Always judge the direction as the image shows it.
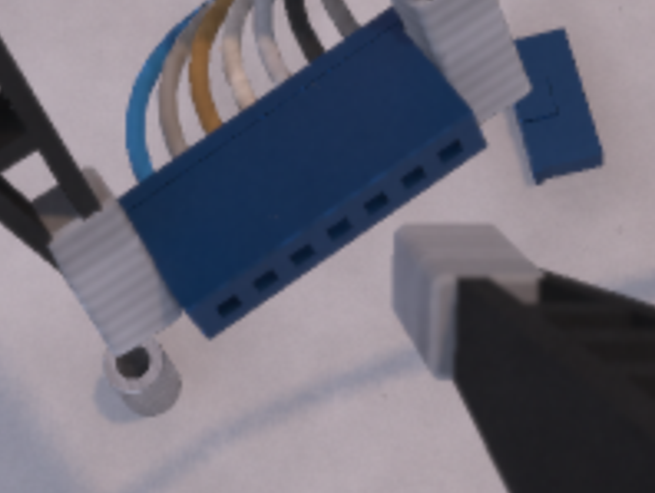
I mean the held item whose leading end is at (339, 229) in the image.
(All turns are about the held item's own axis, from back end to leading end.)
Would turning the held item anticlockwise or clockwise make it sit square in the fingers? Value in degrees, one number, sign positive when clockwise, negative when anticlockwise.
6
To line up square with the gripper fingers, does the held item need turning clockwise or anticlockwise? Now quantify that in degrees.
6° clockwise
